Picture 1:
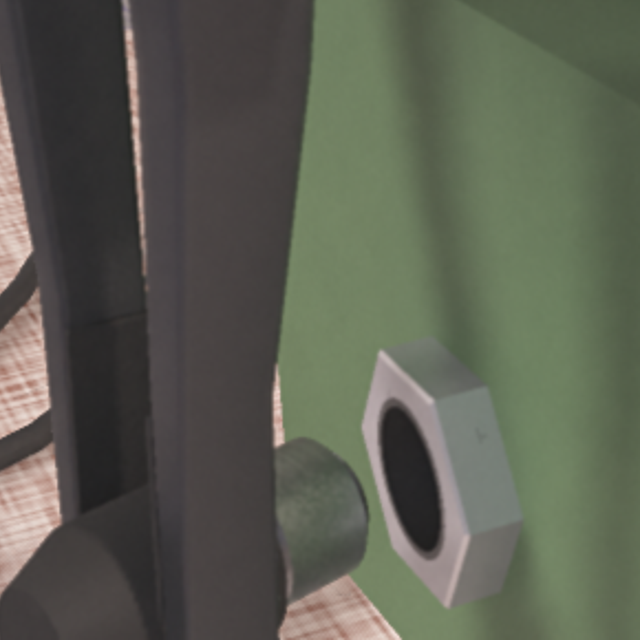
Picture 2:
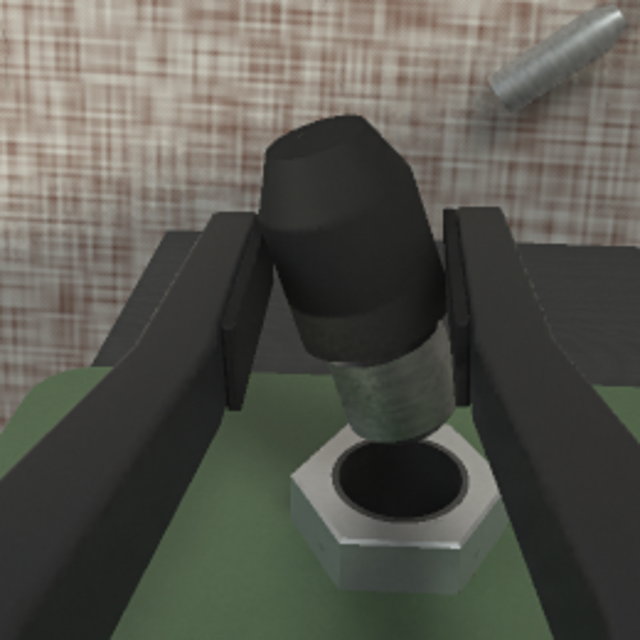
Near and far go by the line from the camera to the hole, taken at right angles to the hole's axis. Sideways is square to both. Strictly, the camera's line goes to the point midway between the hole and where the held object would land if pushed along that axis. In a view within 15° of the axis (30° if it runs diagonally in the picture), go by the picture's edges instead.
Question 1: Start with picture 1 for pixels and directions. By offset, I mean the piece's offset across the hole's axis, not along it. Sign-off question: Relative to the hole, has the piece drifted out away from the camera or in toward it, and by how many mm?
Out away from the camera, 1.0 mm

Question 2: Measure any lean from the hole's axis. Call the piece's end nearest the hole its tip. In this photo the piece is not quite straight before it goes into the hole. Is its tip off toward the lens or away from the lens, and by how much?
Away from the lens, 17°

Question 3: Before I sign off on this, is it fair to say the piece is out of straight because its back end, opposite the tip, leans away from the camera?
No

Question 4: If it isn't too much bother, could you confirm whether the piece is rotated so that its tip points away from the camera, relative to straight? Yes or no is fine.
Yes

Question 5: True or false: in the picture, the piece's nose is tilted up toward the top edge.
True

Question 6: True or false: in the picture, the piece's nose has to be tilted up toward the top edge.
False
